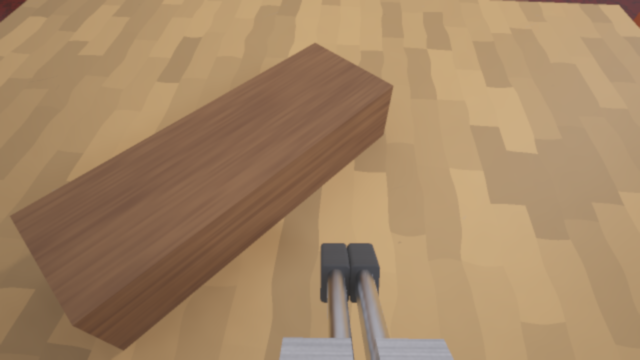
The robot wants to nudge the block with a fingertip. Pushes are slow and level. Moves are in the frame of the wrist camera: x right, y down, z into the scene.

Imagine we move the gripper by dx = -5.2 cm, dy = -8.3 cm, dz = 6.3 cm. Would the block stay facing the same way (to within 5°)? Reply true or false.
false

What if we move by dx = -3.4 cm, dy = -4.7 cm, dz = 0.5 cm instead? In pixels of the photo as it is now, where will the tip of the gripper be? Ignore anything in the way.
(263, 143)
